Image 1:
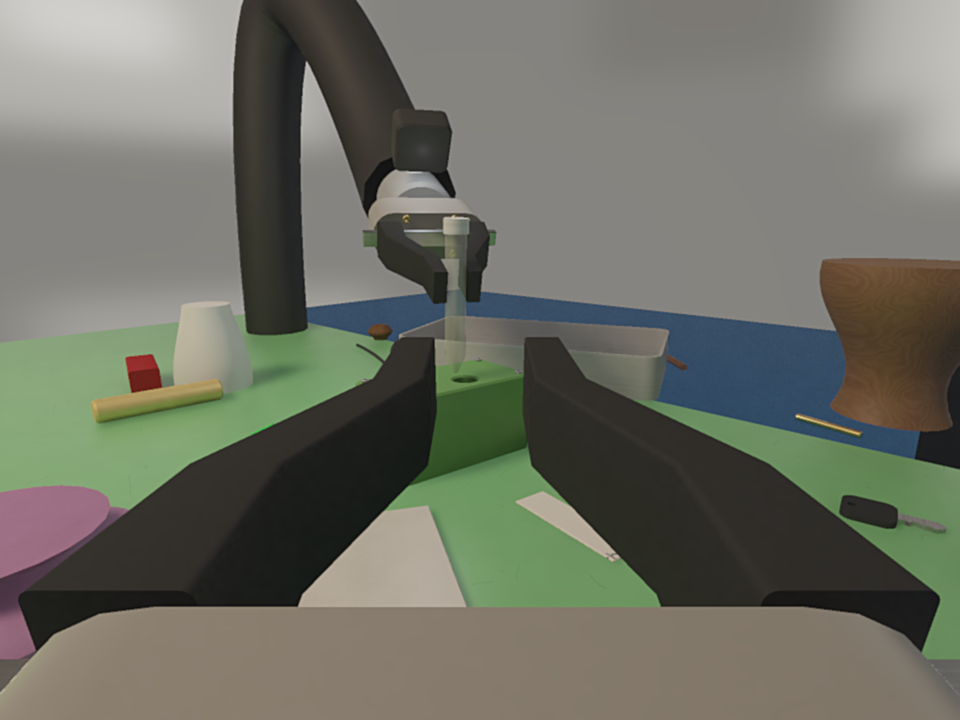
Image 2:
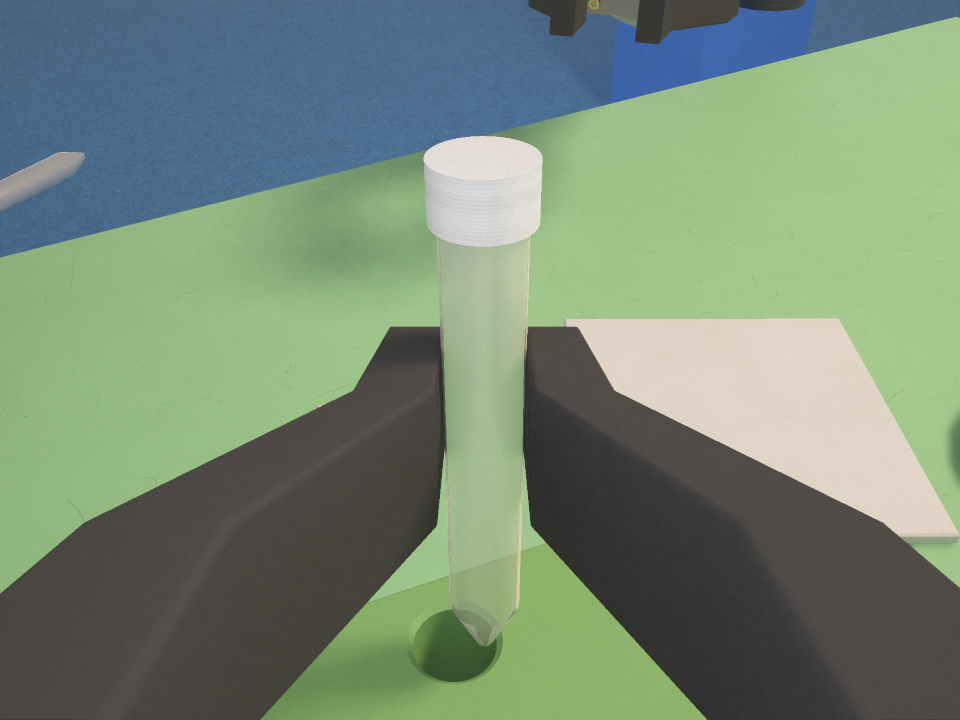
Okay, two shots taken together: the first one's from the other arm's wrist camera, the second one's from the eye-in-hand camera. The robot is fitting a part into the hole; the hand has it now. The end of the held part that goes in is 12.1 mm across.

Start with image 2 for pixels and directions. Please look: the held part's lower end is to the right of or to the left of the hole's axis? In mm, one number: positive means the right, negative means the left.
5.5

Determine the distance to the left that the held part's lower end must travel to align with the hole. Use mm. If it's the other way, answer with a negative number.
5.5

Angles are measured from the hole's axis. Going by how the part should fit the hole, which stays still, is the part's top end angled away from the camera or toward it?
The top end is angled 3.6 degrees away from the camera.

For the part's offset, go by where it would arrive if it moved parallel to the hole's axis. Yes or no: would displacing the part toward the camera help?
No

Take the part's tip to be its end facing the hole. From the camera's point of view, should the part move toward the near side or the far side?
Toward the far side.
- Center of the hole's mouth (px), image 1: [465, 379]
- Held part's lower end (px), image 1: [455, 372]
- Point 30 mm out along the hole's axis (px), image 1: [464, 330]
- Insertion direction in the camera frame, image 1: [0.00, 0.97, 0.24]
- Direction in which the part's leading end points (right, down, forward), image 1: [-0.02, 0.95, 0.30]
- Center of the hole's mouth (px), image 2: [454, 640]
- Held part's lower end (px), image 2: [484, 639]
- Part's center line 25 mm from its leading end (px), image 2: [484, 541]
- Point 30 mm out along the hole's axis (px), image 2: [451, 533]
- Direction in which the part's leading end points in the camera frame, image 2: [0.00, 0.82, 0.57]
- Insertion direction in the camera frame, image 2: [0.00, 0.79, 0.62]
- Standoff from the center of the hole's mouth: 4.0 mm
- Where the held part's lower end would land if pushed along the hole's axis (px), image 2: [484, 652]
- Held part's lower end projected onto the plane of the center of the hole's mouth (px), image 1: [455, 378]
